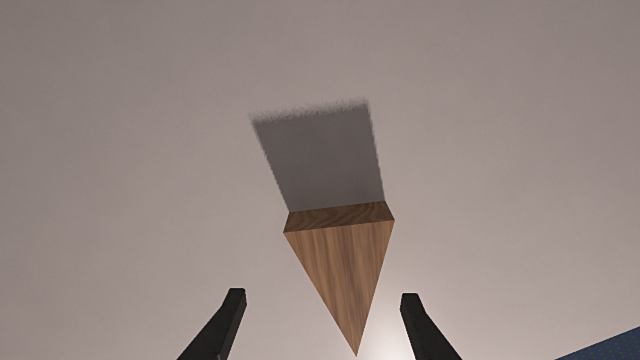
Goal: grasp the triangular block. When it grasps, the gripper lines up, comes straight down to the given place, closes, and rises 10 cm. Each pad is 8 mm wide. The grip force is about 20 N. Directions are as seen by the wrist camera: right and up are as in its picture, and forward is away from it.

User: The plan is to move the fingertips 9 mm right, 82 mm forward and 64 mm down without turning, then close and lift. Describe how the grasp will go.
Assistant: It's held firmly, and lifts cleanly.

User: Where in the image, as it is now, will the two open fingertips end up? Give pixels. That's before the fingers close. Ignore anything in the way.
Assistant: (287, 330) and (378, 333)

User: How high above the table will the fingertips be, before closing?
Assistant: 11 mm
